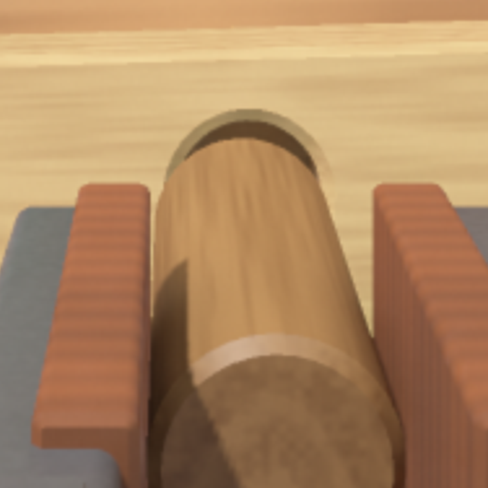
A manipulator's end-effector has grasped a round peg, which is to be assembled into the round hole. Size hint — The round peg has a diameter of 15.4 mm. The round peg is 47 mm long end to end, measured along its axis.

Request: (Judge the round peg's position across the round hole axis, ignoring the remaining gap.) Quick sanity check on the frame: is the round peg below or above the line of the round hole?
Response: Above

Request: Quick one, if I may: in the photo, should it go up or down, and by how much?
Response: Down, 3.9 mm

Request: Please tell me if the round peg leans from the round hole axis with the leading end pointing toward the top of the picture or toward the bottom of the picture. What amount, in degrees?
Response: 5° up

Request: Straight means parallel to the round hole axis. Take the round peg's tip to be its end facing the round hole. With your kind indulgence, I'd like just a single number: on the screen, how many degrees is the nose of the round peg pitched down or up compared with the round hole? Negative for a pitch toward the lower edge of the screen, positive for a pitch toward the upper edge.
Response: +5°

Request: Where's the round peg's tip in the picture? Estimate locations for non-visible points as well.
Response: (241, 223)

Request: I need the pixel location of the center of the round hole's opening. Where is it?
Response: (249, 196)

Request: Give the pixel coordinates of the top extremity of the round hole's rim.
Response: (248, 122)

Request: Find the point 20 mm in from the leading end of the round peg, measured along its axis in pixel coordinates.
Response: (253, 304)

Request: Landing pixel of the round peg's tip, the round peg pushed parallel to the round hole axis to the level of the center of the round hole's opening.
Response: (232, 159)

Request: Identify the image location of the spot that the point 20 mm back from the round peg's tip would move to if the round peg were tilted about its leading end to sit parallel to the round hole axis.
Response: (249, 279)
